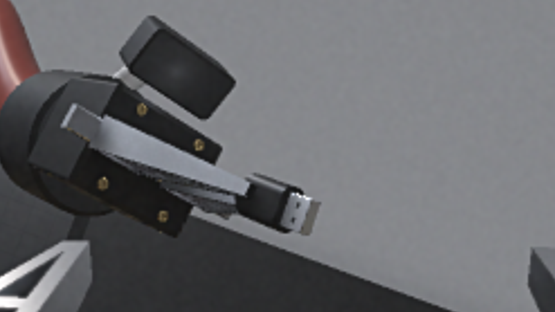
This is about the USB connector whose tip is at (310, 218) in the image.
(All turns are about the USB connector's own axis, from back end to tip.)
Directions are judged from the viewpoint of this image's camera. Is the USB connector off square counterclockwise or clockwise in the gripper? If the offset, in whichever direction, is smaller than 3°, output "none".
Counterclockwise
